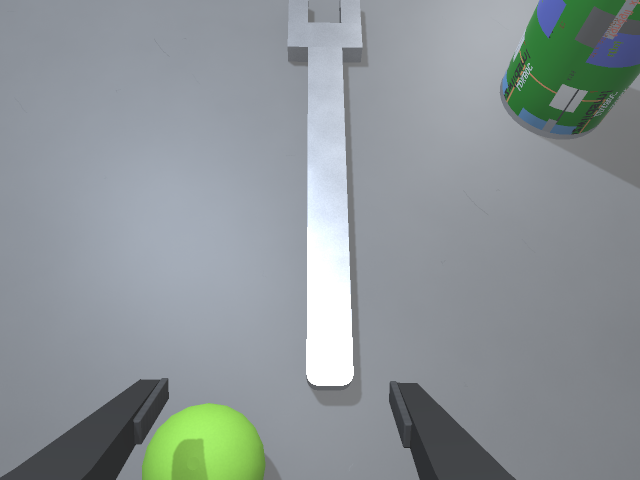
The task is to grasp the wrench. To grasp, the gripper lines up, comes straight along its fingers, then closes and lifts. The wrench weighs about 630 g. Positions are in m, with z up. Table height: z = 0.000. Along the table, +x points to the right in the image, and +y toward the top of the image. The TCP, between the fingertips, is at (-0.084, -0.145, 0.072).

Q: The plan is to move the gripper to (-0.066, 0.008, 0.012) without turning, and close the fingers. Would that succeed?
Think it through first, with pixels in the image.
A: Open fingertips: (259, 132) and (390, 135)
Their height above the table: 0.012 m
Way in: clear.
The fingers overlap it by 0.003 m from their tips.
Width at the pads: 0.021 m
Once gripped, the pads press on it head-on.
Weight: about 630 g
Center of mass: (326, 140)
The pads can hold that.
Answer: Yes.

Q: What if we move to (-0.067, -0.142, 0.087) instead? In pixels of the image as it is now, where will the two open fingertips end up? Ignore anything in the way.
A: (210, 369) and (446, 372)

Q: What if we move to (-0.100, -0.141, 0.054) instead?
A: (137, 385) and (338, 388)

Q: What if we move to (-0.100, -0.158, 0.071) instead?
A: (115, 427) and (343, 429)
